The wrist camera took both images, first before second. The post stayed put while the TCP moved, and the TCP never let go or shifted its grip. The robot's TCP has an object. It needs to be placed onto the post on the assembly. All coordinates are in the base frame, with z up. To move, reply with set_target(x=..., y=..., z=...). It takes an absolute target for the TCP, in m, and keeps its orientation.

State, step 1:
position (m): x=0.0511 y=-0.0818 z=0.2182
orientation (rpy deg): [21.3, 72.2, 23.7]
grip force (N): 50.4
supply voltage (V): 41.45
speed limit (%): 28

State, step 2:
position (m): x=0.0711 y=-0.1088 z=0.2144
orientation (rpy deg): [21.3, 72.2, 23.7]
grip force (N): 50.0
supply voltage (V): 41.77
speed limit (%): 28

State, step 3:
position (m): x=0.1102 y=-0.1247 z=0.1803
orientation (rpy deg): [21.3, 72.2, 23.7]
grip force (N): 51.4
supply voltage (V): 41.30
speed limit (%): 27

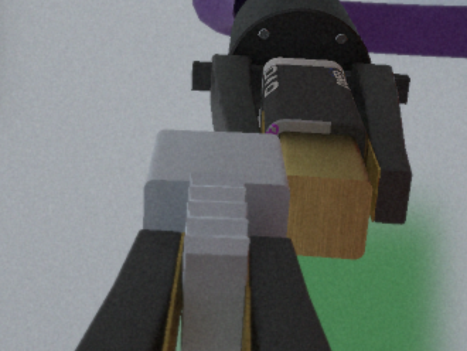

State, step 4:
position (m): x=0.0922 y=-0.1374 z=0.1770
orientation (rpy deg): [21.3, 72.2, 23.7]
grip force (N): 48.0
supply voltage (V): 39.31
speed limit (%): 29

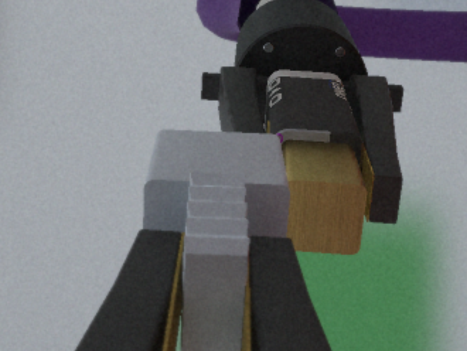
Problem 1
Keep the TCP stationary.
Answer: set_target(x=0.0922, y=-0.1374, z=0.1770)

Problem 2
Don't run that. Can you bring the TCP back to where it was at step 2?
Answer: set_target(x=0.0711, y=-0.1088, z=0.2144)
